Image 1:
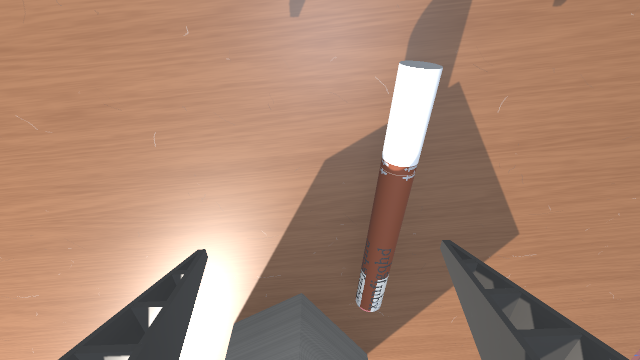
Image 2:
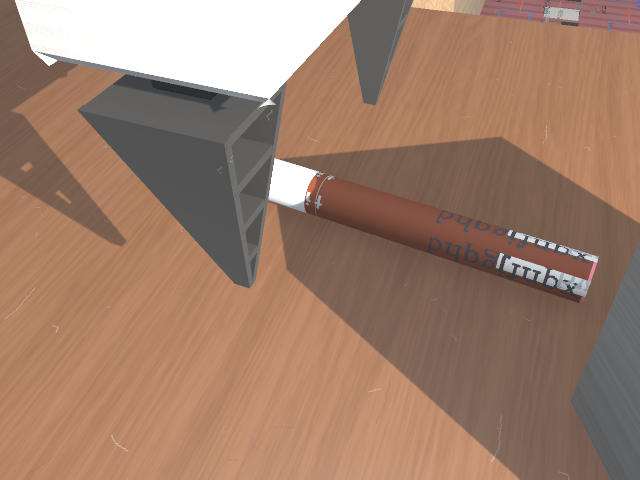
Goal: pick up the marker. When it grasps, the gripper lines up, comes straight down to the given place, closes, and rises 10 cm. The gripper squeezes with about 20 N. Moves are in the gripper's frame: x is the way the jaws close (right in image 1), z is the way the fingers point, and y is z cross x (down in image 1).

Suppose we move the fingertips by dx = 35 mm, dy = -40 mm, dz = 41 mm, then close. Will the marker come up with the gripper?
Yes

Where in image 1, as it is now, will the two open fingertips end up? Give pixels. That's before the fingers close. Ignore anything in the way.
(297, 110) and (506, 102)

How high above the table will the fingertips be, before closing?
4 mm
